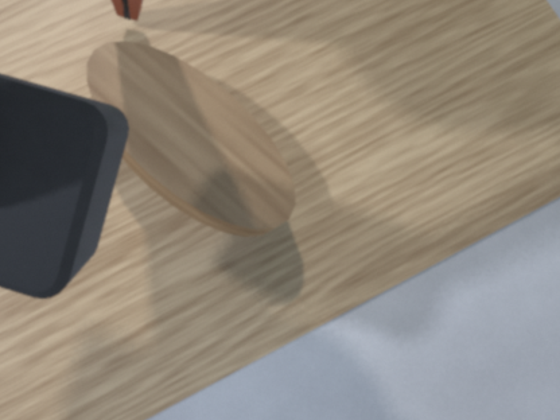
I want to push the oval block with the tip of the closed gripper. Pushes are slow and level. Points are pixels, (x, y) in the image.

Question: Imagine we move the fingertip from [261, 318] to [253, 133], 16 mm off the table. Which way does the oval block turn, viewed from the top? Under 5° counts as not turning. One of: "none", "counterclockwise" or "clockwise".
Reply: counterclockwise
